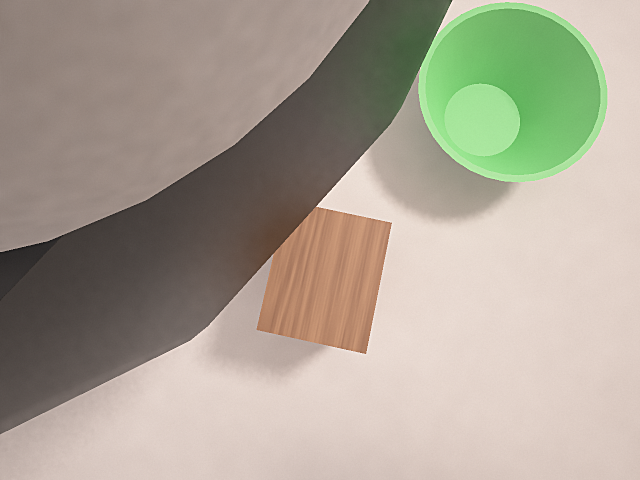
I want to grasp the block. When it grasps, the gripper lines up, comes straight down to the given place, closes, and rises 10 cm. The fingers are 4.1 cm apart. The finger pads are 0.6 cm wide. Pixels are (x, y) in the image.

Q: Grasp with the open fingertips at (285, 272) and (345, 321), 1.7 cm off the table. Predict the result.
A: A finger hits the block on the way in.
